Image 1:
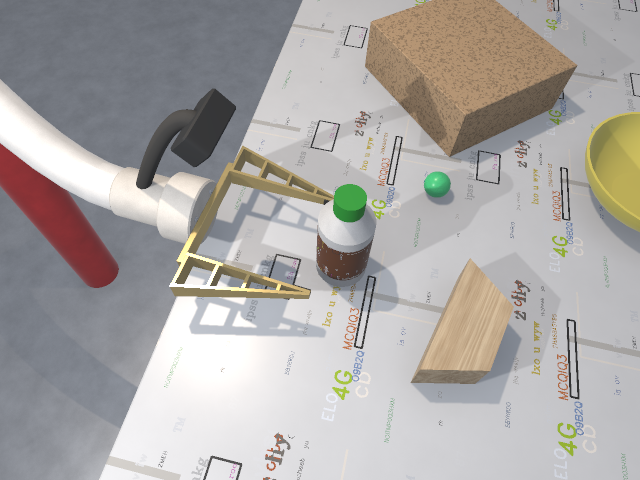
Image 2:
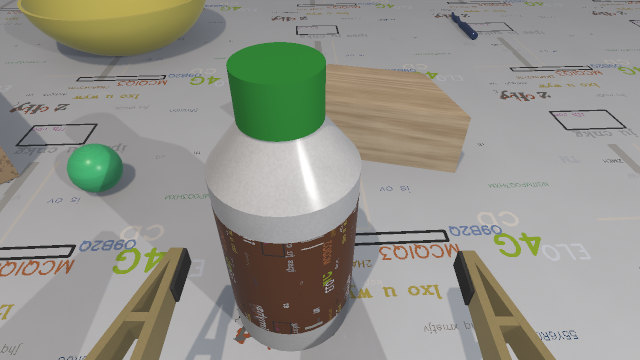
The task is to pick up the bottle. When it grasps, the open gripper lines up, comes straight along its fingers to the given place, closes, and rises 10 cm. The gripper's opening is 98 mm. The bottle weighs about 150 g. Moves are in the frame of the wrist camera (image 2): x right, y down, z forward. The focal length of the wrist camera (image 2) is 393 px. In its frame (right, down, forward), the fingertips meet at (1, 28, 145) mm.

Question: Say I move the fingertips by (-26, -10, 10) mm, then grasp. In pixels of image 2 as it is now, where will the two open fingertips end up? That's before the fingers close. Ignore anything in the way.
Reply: (131, 223) and (379, 226)

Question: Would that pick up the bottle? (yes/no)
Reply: yes
